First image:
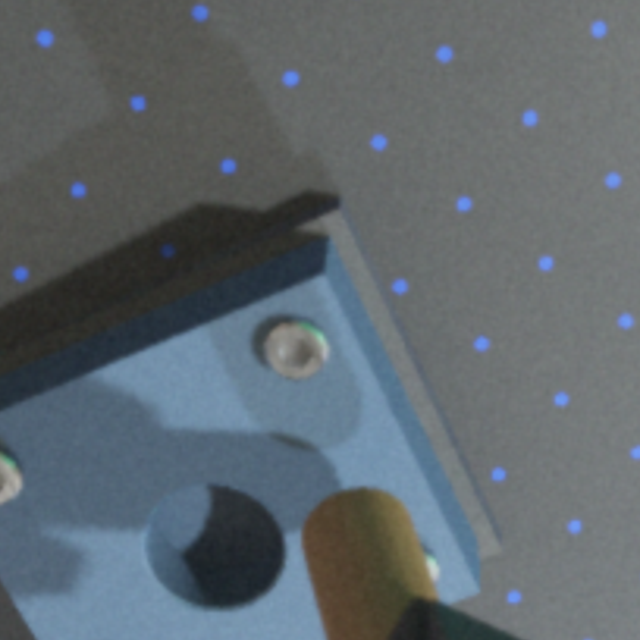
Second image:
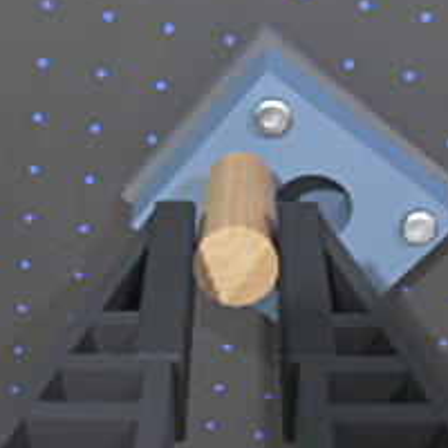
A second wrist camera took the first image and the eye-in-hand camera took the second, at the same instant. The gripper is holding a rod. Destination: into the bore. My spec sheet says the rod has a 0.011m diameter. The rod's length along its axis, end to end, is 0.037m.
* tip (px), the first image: x=357, y=535
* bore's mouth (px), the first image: x=213, y=549
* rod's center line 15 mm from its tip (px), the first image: x=384, y=625
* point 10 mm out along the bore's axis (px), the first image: x=204, y=598
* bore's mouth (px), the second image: x=311, y=212
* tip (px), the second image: x=239, y=184
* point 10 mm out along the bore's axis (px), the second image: x=314, y=242
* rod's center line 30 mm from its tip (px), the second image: x=236, y=248
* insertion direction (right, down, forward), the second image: [0.00, -0.56, 0.83]
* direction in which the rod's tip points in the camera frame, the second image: [0.01, -0.36, 0.93]
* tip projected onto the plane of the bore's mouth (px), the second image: x=239, y=159
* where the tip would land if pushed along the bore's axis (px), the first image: x=360, y=493
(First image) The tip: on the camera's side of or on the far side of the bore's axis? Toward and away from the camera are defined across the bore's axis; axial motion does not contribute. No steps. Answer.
camera's side
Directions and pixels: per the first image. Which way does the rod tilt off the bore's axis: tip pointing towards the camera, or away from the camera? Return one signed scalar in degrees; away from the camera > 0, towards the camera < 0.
-3.5
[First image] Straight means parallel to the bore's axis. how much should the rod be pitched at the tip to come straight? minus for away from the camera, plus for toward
-3.5°
